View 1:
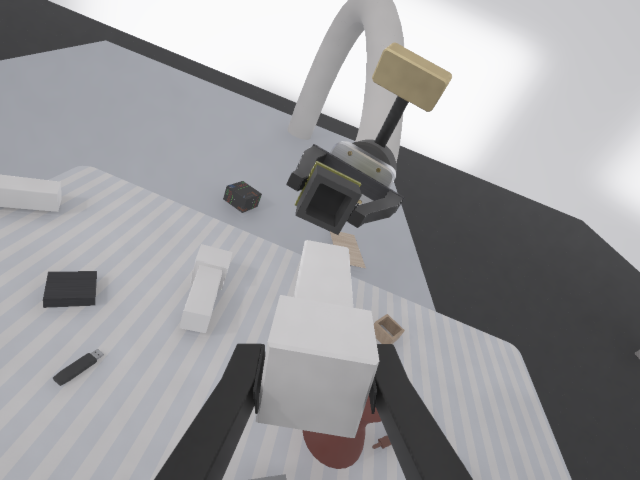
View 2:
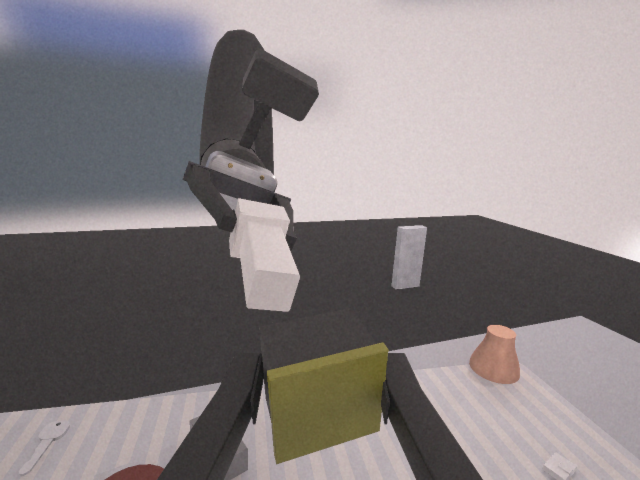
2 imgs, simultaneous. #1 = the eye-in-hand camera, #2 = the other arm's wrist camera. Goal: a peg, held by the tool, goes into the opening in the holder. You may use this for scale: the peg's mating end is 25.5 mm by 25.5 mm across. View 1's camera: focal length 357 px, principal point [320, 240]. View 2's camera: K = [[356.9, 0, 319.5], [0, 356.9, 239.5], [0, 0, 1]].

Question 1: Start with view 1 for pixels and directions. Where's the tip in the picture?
[323, 263]

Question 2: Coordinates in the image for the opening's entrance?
[328, 205]

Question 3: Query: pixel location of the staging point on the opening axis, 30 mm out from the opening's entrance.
[329, 222]

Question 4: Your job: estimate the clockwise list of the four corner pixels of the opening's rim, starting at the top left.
[320, 182], [352, 198], [335, 227], [304, 213]

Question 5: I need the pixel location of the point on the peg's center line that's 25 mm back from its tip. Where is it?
[321, 285]

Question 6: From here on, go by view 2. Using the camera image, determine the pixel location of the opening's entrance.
[307, 353]

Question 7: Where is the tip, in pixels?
[273, 291]

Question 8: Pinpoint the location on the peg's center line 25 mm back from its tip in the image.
[267, 268]

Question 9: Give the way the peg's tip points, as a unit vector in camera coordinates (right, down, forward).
[0.25, 0.44, -0.86]

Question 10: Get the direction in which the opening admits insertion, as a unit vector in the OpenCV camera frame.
[0.32, 0.41, -0.86]

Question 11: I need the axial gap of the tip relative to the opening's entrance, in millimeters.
64.3

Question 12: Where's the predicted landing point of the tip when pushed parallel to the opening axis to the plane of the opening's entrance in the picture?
[305, 375]

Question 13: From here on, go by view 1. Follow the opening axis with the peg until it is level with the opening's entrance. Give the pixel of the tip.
[322, 219]

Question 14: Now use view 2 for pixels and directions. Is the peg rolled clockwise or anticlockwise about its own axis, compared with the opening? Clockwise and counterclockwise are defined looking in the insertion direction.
Anticlockwise

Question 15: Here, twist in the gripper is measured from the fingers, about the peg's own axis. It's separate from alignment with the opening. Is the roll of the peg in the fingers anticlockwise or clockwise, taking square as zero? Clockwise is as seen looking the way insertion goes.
Clockwise

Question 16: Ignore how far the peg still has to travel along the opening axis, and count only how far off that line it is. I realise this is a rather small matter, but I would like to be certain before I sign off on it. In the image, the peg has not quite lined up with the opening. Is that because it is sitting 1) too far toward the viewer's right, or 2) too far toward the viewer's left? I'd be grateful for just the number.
2

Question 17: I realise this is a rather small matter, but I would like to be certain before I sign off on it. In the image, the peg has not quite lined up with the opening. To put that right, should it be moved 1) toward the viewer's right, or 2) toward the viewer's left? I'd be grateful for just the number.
1

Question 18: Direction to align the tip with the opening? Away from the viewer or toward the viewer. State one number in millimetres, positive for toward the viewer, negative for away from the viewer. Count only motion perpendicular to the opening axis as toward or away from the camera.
10.9

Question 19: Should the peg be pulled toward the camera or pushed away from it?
pulled

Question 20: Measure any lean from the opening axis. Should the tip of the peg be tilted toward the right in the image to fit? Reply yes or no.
yes

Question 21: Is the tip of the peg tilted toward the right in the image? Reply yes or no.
no

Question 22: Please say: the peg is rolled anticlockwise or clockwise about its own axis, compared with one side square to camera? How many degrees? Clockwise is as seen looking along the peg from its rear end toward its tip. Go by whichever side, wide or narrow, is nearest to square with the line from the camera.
25 degrees anticlockwise
